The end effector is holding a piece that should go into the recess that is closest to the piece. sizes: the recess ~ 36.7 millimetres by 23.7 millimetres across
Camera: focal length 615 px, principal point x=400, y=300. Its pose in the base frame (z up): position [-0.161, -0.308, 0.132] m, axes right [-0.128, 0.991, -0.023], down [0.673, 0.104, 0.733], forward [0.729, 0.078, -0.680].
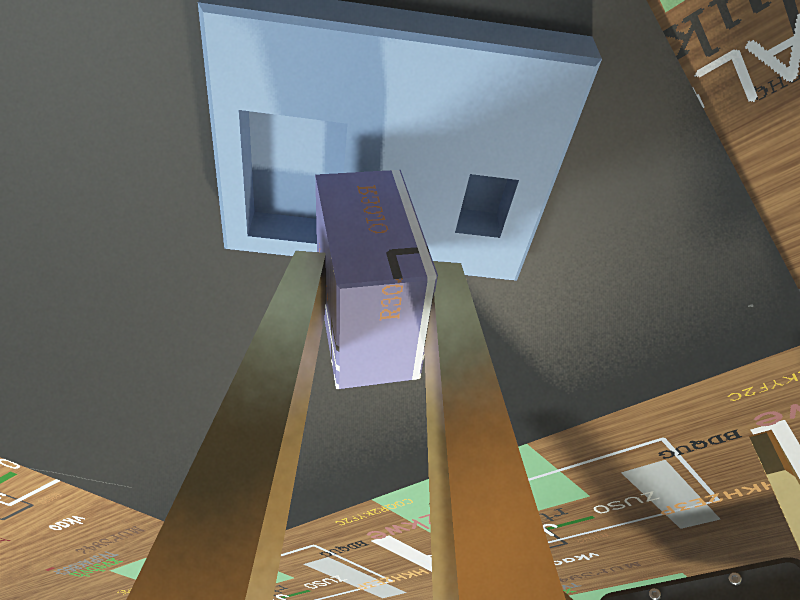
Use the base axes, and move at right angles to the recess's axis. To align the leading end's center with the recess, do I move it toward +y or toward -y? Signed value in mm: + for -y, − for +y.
16.1
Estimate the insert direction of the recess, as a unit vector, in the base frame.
[0.00, 0.00, -1.00]
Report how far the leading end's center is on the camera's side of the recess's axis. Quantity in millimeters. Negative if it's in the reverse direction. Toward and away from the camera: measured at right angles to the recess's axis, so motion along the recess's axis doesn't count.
-0.7
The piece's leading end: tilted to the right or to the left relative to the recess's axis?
left
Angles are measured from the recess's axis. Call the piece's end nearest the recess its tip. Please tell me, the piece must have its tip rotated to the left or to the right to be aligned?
To the right.
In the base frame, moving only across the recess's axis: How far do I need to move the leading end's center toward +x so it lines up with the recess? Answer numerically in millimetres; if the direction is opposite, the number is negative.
-2.2
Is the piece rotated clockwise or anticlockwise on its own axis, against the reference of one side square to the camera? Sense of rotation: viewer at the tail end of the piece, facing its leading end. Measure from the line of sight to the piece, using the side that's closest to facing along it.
clockwise
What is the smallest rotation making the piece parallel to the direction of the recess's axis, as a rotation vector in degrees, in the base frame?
[13, 1, 0]
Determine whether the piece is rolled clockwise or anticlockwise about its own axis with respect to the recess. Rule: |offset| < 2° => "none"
anticlockwise
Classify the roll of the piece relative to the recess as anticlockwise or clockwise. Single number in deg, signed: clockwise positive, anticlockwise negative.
-3
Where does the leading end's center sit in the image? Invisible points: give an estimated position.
x=356, y=227
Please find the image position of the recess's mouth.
x=293, y=184
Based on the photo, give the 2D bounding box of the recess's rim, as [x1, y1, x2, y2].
[238, 109, 347, 246]
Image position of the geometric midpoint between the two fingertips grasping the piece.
x=376, y=284
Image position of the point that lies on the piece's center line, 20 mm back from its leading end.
x=371, y=287
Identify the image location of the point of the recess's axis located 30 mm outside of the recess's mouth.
x=272, y=272
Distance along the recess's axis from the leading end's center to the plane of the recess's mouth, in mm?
10.3 mm
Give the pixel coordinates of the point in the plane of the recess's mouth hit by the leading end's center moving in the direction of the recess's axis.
x=359, y=199
